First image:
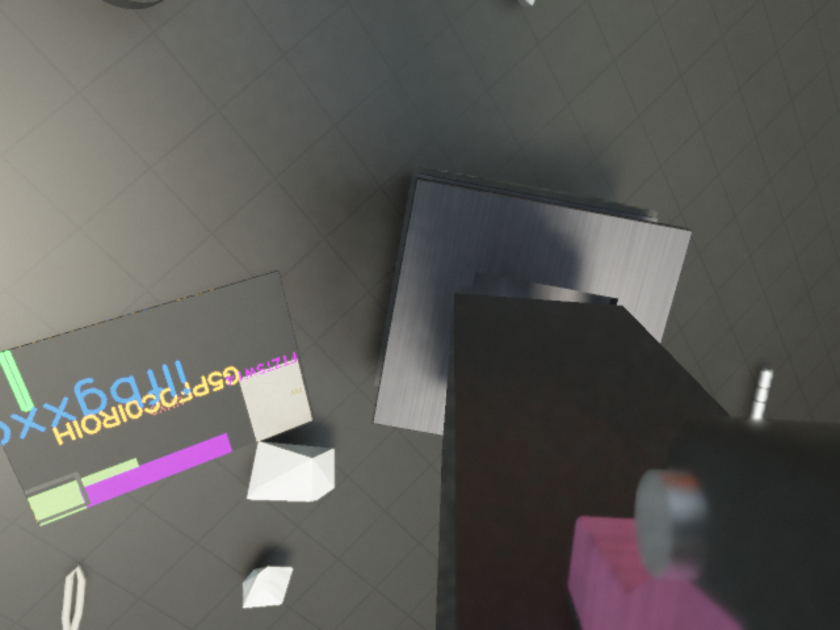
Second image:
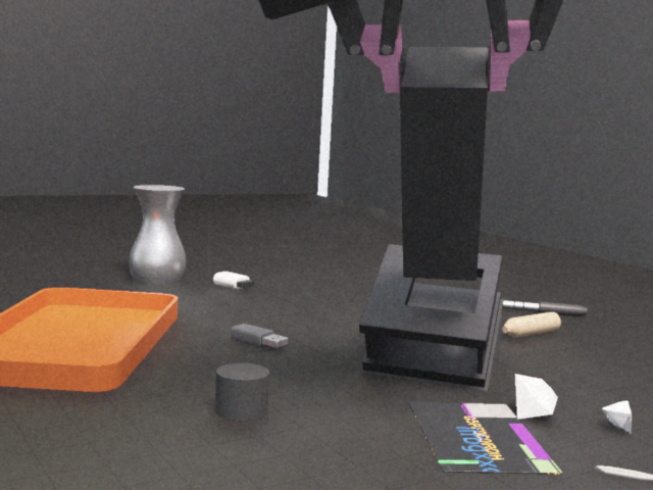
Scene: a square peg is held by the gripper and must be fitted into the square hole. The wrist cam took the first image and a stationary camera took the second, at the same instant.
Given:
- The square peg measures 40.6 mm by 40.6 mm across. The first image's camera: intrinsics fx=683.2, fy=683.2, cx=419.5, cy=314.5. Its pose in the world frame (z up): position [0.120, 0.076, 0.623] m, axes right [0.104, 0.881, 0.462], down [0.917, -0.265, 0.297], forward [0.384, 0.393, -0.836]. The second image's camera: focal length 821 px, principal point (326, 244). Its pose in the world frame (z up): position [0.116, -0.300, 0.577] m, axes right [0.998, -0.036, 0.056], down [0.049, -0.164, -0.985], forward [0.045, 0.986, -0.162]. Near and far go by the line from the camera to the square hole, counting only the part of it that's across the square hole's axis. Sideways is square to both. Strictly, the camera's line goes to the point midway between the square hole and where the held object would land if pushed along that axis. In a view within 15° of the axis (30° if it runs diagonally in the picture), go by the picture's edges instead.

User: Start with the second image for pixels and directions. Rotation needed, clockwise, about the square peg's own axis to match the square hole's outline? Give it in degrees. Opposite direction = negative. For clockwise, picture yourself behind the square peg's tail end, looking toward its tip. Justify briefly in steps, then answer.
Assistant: Across its tip, its midline runs from (408, 255) to (475, 258)
Matched to the square hole, that would run from (408, 253) to (474, 261)
So it's rolled about 7° anticlockwise
Final answer: 7
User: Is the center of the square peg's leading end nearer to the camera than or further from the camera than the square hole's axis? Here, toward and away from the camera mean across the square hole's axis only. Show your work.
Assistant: The second image: tip at (441, 257), square hole at (445, 286)
The first image: tip at (528, 376), square hole at (530, 354)
Let g be the gap along the axis, d the offset away from the second image's camera, and s the offset to the right in the second image
s ≈ -2.1 mm
In the second image it looks 16.9 mm out along the axis: 0.76 g + 0.64 d = 16.9
In the first image it looks -2.9 mm across the axis (right is positive): 0.89 d - 0.46 s = -2.9
Solving: g = 25.9 mm, d = -4.3 mm
Final answer: nearer
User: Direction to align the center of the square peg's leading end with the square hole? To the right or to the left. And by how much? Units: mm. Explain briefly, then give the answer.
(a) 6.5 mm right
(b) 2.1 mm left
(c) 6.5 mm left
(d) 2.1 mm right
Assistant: Tip at (441, 257), square hole at (445, 286)
Gap along the axis ≈ 25.8 mm
Pushed straight in, it lands at (441, 291)
Its miss has a component of 3.5 px to the left
Scale that way ≈ 1.69 px/mm
Offset = 3.5 / 1.69 = 2.1 mm
Final answer: d
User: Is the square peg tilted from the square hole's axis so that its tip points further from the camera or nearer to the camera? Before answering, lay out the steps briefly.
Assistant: Tip at (441, 257)
50 mm back along its center line: (442, 186)
If it were straight, that would be at (441, 184)
The difference has a component of 1.7 px nearer to the camera
At about 1.02 px/mm, that's 1.7 / 1.02 = 1.7 mm
Its tail end leans asin(1.7 / 50) = 2° that way, so its tip points further from the camera
Final answer: further
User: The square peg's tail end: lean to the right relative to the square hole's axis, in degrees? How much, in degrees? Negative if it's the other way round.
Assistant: 1
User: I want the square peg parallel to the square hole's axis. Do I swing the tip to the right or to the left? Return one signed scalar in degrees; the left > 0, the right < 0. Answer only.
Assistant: -1
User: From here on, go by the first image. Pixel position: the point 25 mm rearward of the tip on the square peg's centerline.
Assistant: (541, 416)
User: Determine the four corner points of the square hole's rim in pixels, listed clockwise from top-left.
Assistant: (475, 271), (618, 298), (583, 432), (446, 407)
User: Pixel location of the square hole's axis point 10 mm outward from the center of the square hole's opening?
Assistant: (536, 365)
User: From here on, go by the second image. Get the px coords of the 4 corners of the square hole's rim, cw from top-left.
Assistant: (417, 261), (484, 268), (474, 313), (404, 305)
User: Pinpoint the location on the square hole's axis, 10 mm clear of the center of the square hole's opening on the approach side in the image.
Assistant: (445, 273)
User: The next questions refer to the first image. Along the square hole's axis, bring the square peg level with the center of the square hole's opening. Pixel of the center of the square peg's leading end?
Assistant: (516, 347)
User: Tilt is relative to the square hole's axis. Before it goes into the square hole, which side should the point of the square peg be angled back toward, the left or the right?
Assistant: It should be angled back toward the left.
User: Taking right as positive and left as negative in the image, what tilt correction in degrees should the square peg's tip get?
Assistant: -2°
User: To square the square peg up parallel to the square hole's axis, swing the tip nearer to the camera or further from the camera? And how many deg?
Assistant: 0°
